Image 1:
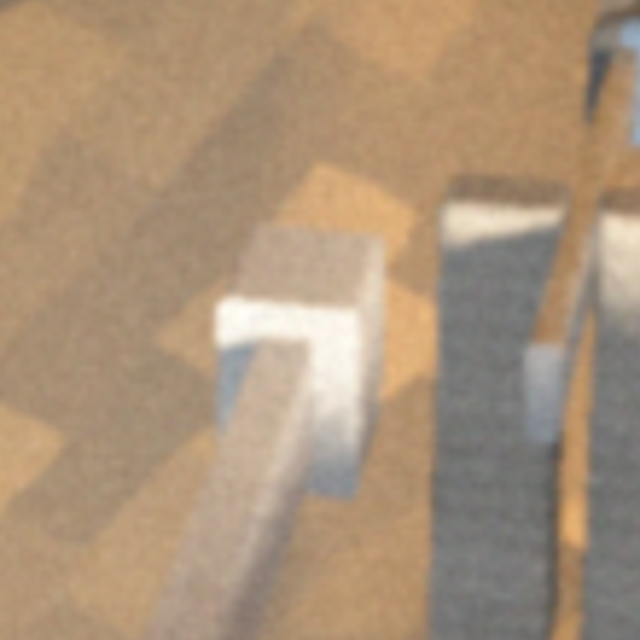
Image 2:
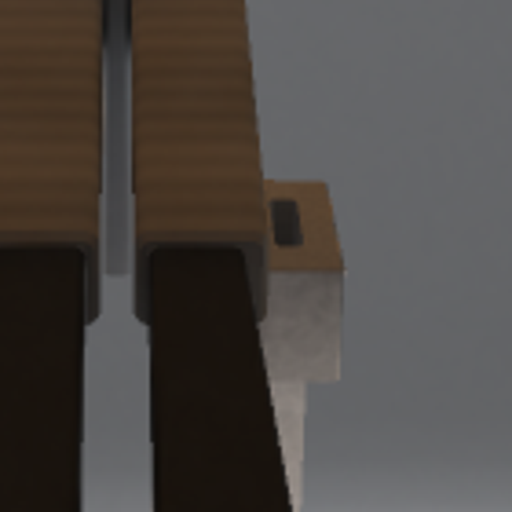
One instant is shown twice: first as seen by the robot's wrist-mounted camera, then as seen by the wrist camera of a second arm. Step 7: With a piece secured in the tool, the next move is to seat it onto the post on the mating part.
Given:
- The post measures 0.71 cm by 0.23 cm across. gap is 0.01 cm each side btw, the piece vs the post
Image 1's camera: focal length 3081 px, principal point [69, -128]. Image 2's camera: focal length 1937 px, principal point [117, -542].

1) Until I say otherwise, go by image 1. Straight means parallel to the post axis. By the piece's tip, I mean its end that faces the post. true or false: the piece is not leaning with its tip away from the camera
true
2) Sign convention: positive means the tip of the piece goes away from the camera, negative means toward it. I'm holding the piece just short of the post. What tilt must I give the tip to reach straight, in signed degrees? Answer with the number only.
3
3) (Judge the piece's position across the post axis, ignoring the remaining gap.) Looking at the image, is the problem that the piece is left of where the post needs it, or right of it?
It's left of it.
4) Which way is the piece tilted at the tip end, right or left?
Left
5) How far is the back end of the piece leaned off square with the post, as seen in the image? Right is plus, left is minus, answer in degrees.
2°
